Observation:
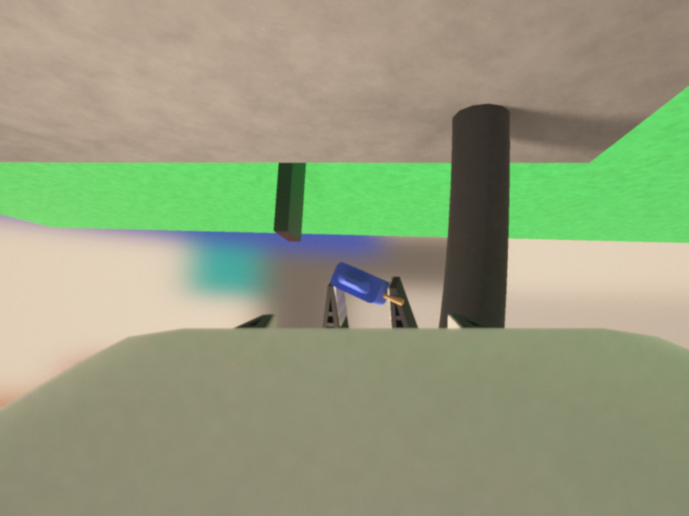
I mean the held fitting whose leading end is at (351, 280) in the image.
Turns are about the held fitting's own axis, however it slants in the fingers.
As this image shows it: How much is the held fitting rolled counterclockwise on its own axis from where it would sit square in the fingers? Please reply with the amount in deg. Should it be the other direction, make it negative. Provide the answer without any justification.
-22
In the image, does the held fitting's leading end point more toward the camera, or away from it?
Toward
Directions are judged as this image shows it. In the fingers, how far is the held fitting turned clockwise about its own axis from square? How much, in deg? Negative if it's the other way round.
+22
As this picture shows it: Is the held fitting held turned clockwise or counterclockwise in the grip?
Clockwise
